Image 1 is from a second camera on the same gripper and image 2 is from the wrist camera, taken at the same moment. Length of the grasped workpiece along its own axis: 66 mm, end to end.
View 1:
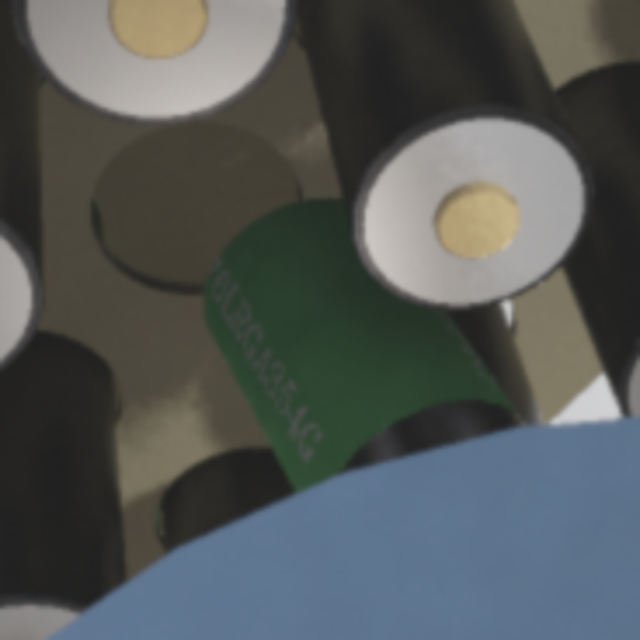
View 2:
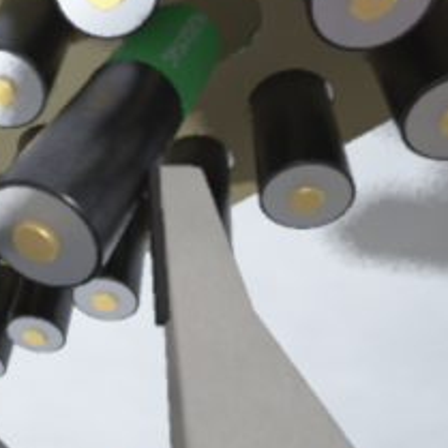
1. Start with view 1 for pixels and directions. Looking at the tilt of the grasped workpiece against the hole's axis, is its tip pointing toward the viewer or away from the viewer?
Toward
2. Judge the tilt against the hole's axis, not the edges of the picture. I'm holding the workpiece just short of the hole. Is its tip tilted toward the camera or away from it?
Toward the camera.
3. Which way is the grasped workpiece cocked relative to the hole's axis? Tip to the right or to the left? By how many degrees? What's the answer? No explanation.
14° left
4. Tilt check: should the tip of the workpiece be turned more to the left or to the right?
right
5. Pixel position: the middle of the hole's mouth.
(197, 211)
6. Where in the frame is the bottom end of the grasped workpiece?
(299, 280)
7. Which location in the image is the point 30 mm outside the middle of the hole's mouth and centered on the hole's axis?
(228, 422)
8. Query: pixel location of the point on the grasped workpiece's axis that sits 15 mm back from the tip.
(364, 385)
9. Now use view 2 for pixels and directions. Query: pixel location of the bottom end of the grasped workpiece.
(176, 46)
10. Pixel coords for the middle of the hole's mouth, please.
(215, 22)
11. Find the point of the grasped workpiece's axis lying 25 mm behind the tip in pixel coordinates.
(138, 99)
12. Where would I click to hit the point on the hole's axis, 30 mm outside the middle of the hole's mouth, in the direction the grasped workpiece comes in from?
(216, 91)
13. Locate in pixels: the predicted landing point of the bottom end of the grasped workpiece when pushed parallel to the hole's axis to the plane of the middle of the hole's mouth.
(179, 20)
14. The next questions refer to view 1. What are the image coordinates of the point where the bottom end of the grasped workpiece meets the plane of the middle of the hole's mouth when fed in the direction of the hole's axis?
(282, 199)
